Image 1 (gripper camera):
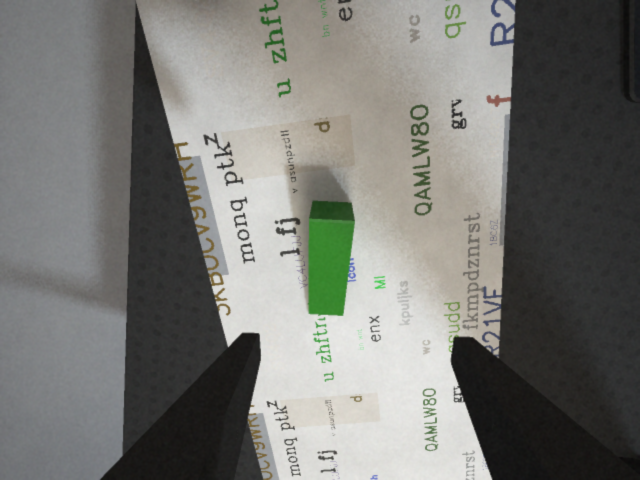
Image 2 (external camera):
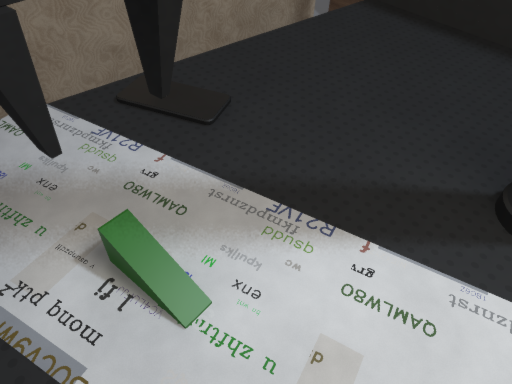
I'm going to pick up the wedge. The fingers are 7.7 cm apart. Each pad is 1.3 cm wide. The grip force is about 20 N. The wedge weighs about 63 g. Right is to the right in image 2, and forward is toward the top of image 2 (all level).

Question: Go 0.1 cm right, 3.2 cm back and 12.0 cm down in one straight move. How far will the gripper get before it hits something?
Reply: All the way
